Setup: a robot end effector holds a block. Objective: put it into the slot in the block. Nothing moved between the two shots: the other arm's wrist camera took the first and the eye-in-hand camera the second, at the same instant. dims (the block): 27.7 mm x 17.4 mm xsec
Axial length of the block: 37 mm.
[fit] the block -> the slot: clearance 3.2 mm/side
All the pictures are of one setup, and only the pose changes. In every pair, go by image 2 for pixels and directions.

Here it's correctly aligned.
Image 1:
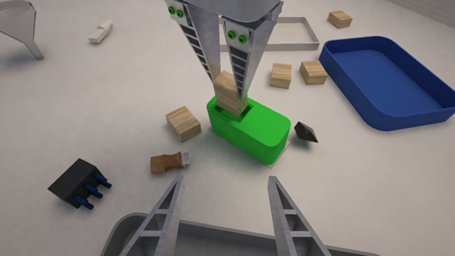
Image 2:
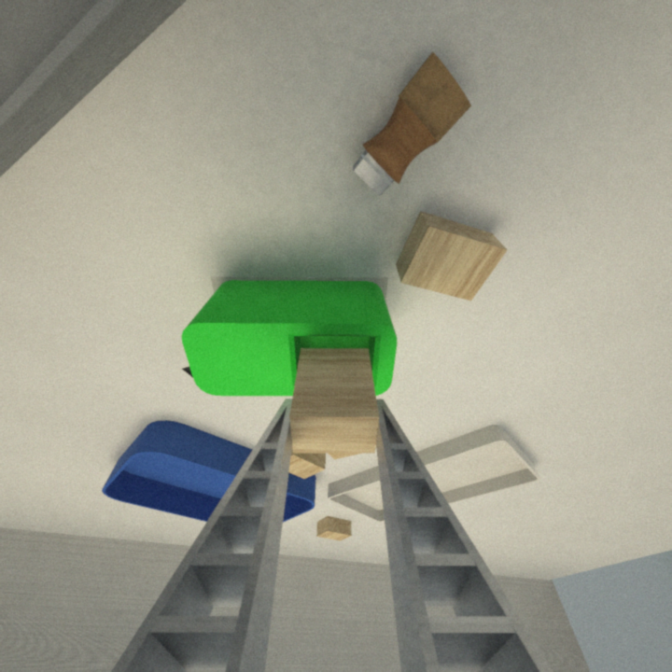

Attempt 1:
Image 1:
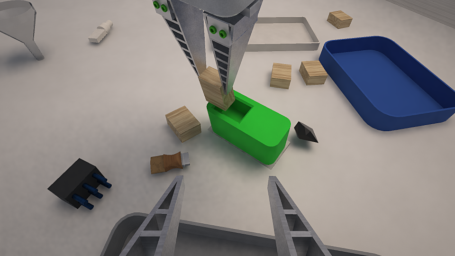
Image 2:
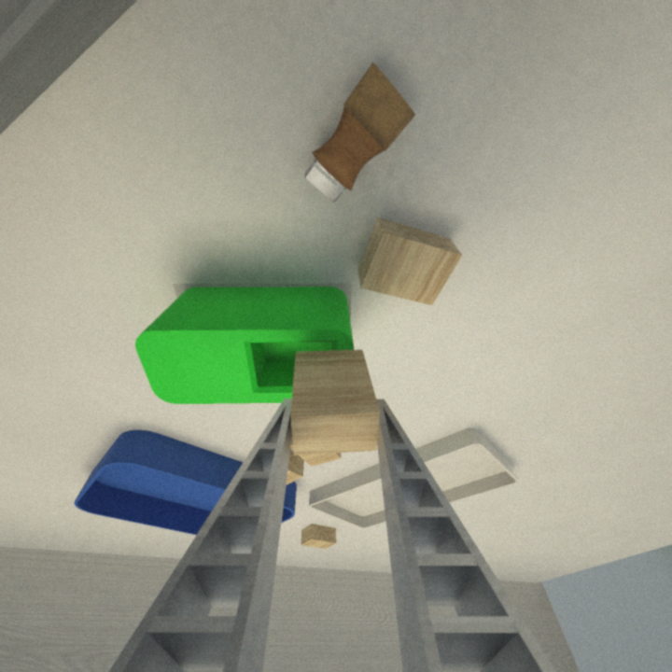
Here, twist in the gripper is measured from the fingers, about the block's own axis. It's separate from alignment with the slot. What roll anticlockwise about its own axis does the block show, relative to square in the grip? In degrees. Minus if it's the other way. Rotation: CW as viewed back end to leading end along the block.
0

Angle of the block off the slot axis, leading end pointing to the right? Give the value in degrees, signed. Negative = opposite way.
-2

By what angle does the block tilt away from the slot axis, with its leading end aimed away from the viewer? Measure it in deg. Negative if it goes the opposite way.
2

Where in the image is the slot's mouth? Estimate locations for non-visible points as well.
[293, 368]

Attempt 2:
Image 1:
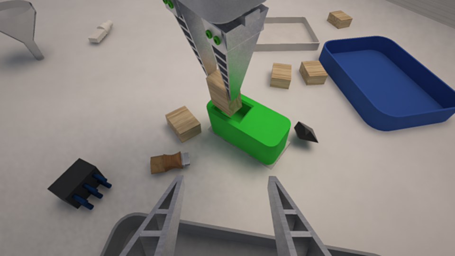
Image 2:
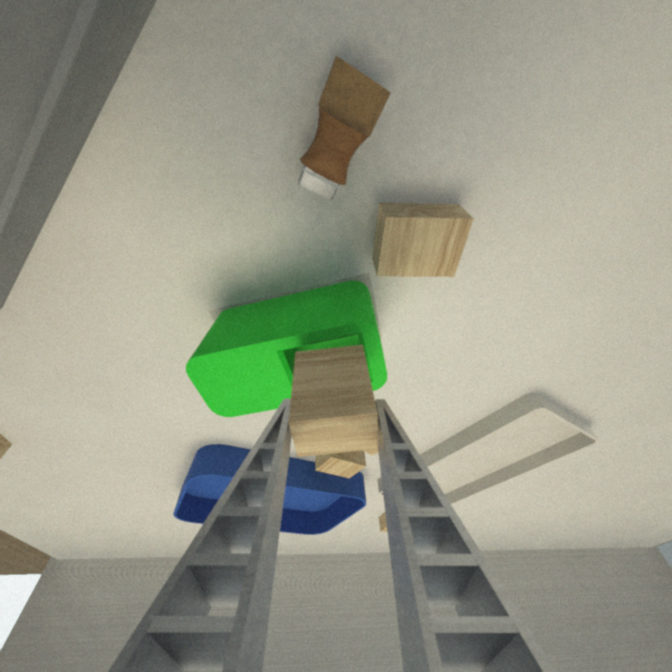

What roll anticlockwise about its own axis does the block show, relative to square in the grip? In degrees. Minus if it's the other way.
6

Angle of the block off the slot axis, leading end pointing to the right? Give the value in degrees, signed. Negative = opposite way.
-3

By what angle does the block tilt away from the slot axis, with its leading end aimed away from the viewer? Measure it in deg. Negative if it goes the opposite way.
0

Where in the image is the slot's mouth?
[326, 366]

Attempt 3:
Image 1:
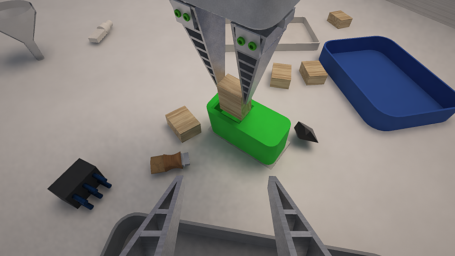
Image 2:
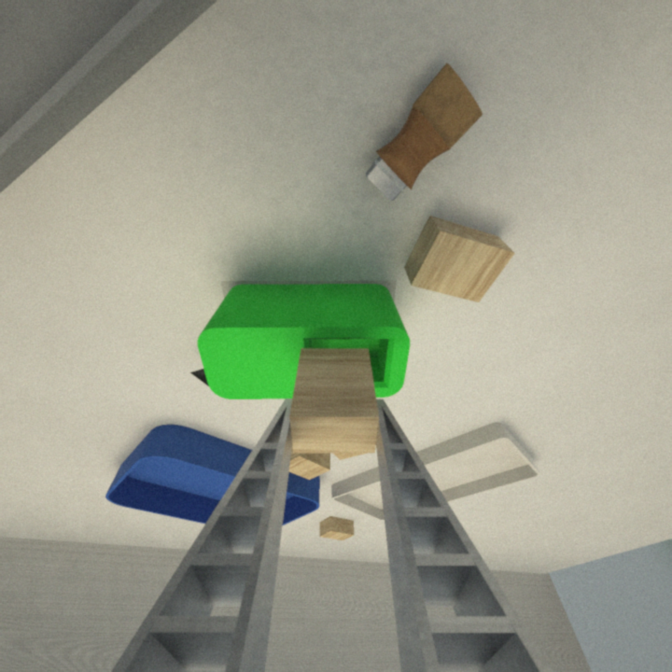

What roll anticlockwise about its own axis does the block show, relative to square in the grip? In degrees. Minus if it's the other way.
0

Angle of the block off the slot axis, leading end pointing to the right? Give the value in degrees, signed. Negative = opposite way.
1

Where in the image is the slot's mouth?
[348, 364]

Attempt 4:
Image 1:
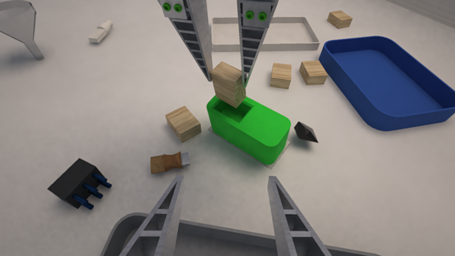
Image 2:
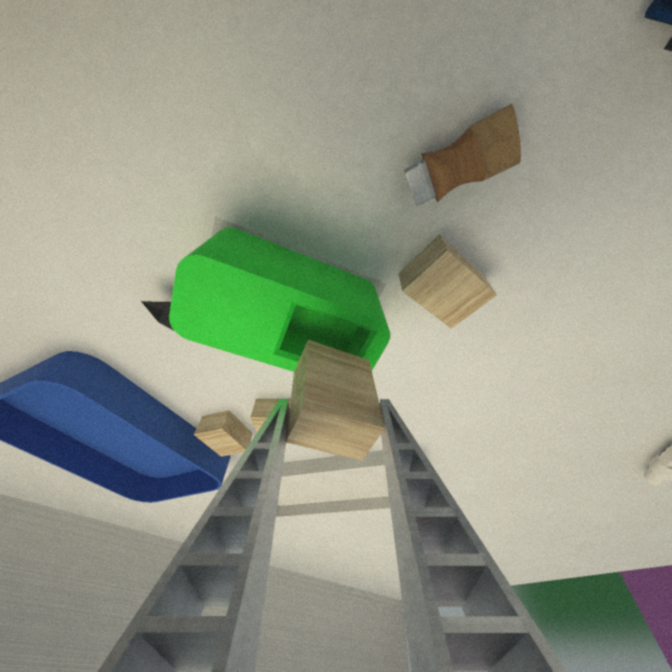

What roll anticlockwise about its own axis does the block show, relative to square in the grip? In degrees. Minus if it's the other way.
-23

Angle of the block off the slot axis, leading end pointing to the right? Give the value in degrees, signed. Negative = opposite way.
-1

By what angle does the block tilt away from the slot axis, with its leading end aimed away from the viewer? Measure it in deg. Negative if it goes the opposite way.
1

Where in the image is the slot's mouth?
[324, 342]

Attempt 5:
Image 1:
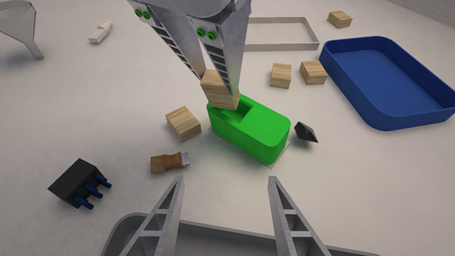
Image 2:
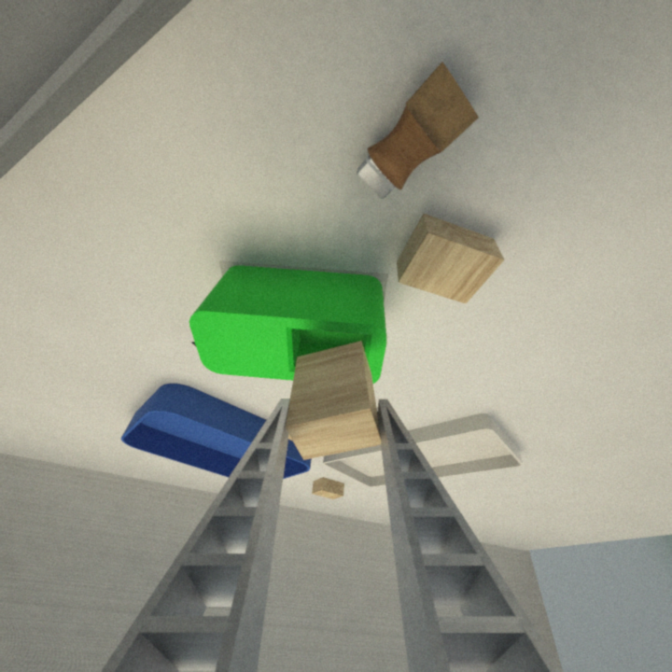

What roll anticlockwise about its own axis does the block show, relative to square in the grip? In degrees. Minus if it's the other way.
17

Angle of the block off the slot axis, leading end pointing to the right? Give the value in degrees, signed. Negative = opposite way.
-4

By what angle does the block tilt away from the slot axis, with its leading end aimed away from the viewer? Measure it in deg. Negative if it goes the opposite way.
7

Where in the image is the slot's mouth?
[328, 354]
